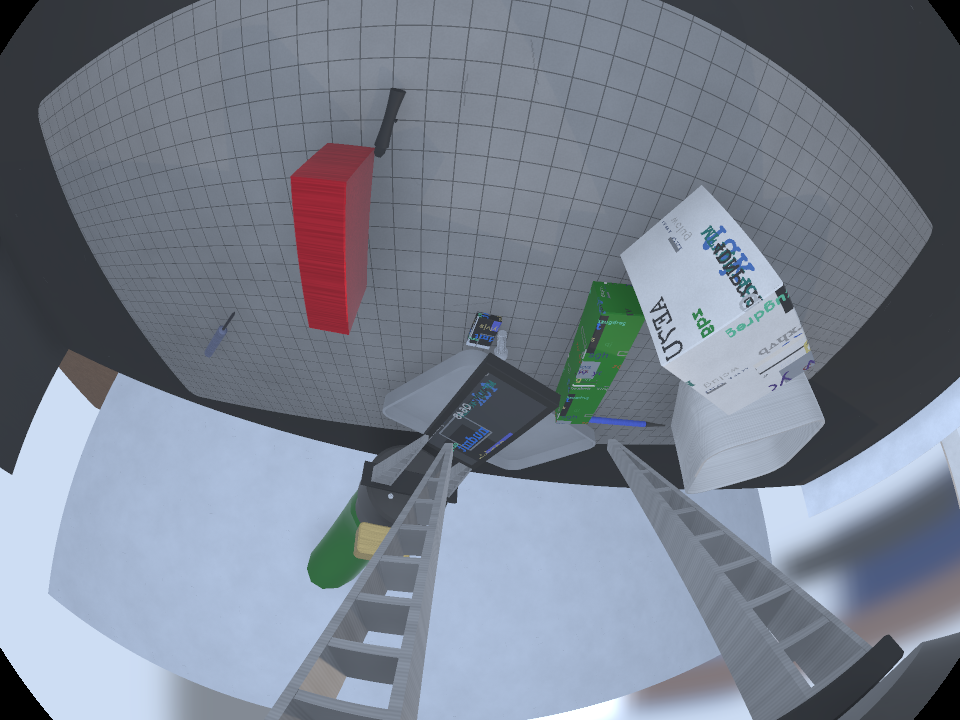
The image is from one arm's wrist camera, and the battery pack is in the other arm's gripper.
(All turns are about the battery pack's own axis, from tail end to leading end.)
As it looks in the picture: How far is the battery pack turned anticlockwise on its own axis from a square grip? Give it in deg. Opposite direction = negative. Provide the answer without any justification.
-17.1
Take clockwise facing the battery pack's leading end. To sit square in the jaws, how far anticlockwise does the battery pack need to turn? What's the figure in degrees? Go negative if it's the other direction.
+17.1
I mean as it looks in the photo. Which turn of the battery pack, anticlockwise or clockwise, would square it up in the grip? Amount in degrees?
anticlockwise, 17.1°
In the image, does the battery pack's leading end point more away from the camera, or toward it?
toward
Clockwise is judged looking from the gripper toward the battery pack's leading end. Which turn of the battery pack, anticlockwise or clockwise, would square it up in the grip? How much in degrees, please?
clockwise, 17.1°
